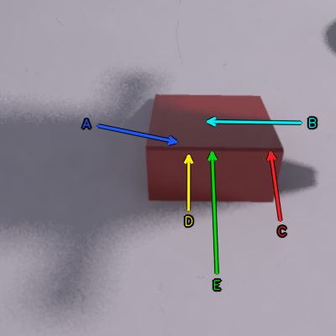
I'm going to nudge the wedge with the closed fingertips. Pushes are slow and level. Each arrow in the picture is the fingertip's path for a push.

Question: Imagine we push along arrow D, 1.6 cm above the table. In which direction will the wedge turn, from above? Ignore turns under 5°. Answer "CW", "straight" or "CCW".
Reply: CW
